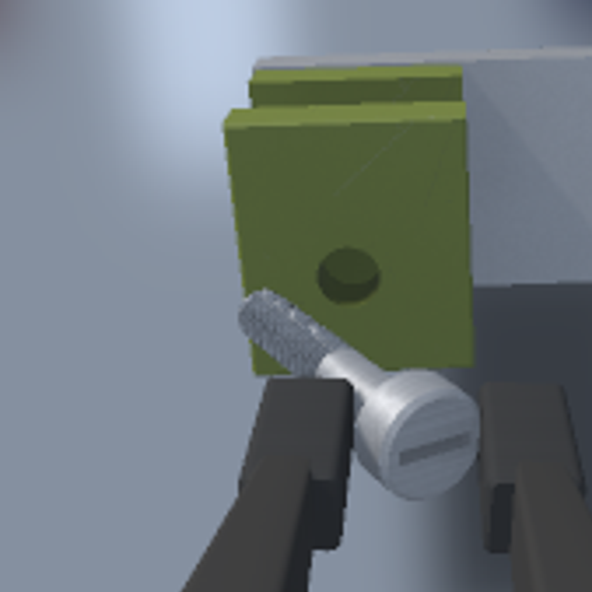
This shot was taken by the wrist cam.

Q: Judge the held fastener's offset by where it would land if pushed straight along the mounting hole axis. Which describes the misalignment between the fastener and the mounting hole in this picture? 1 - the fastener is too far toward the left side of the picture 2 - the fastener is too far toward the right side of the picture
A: 1
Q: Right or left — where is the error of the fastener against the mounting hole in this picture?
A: Left
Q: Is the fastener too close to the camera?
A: No.
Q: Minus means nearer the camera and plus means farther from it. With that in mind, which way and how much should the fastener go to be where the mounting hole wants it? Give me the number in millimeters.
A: -3.5 mm
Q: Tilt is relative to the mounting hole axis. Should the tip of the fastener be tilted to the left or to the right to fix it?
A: The tip should be tilted to the right.
